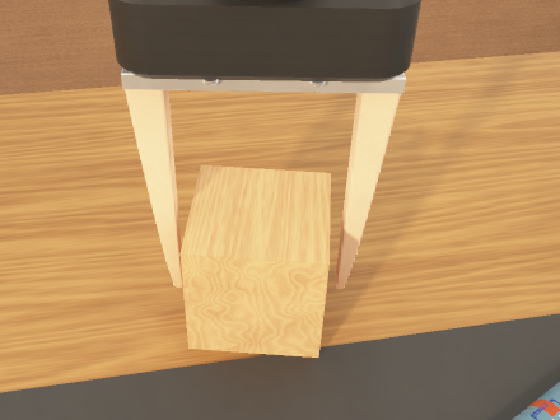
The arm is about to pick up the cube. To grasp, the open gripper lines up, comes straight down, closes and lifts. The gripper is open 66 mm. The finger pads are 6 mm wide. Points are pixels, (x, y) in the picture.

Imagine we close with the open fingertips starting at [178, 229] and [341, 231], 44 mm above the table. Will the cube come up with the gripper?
Yes
